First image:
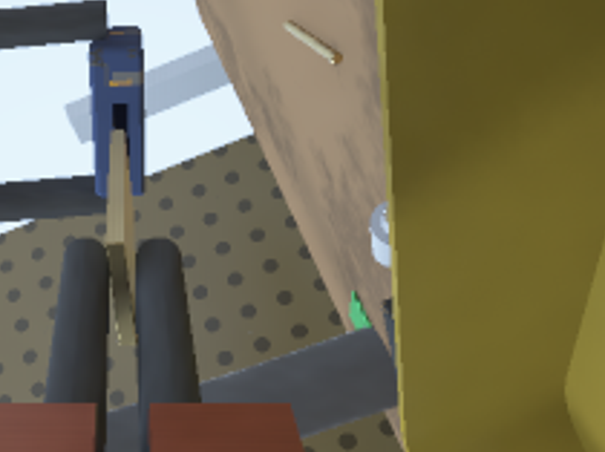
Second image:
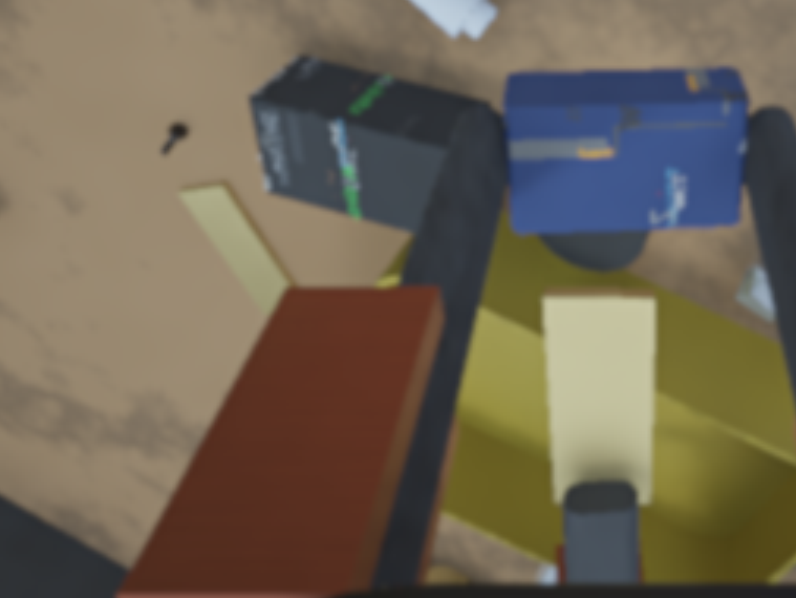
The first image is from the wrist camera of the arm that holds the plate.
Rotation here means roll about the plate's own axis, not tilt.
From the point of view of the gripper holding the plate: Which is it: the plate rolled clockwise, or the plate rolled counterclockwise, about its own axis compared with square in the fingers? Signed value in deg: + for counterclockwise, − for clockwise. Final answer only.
+6.3
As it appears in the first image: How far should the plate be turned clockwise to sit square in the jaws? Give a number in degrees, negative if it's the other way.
+6.3
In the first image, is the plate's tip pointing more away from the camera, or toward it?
away
